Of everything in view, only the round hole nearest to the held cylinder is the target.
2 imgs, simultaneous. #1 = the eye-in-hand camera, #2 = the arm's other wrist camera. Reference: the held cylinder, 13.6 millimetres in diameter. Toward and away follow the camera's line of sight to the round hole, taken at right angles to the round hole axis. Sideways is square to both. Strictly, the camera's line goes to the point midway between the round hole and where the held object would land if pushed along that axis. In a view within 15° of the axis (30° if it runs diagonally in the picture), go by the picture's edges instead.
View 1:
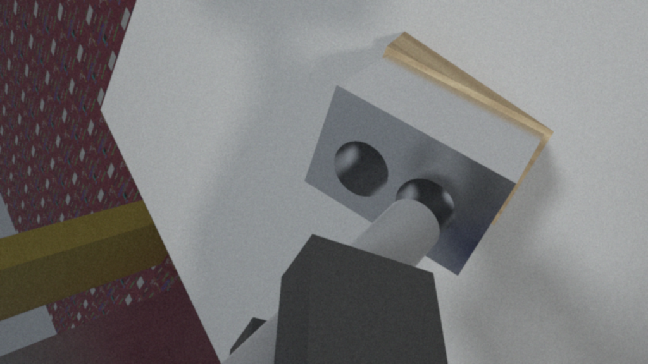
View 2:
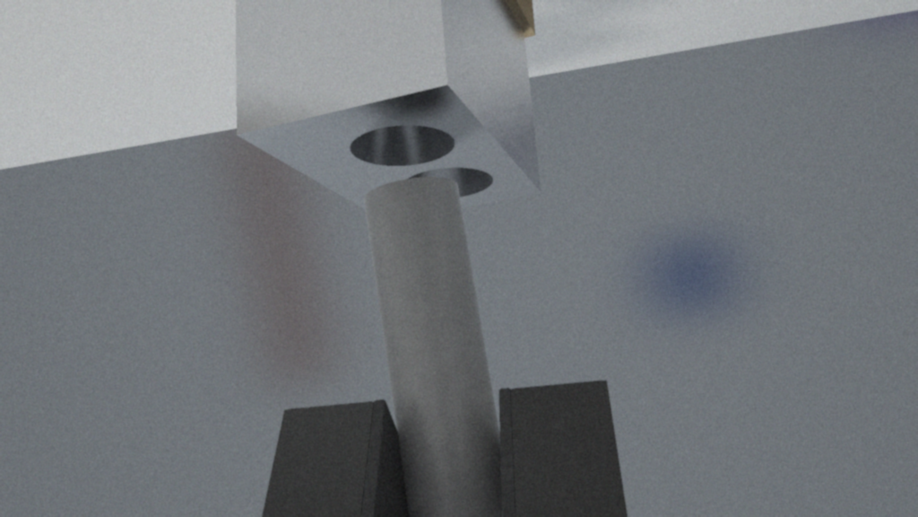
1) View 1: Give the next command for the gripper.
Tilt the held cylinder's tail end 3° right and 4° towards the camera, pivoting on its tip. Shift the held cylinder 1 mm towards the camera. Then guide it straight in.
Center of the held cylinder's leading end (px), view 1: (412, 224)
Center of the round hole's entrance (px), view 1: (424, 207)
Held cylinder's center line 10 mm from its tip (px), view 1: (392, 246)
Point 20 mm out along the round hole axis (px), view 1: (391, 247)
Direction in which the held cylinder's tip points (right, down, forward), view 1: [0.57, -0.42, 0.70]
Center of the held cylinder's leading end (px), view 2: (411, 193)
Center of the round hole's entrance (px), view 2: (402, 147)
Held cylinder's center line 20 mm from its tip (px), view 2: (432, 331)
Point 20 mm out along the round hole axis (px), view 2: (411, 280)
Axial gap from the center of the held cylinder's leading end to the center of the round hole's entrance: 7 mm
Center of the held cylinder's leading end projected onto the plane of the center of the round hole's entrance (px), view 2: (407, 144)
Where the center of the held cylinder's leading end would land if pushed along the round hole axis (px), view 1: (424, 210)
